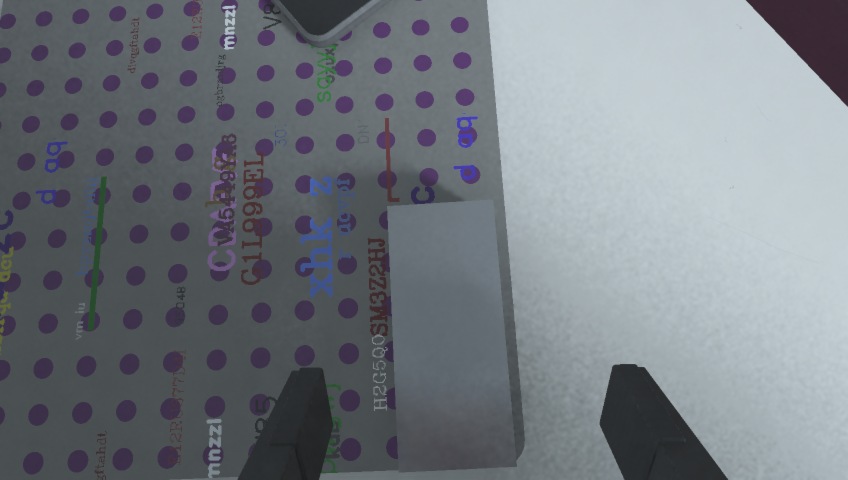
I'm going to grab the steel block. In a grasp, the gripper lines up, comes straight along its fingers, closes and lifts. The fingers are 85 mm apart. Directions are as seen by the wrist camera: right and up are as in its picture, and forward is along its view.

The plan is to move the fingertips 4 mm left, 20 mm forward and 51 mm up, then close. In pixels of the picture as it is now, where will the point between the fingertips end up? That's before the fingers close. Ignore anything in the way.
(448, 232)

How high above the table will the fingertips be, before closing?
36 mm

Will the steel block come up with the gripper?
No

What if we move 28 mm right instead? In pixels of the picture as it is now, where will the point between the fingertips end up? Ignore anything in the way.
(555, 396)

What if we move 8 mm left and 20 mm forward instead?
(436, 374)

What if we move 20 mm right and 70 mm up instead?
(530, 169)

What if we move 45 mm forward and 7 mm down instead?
(454, 370)
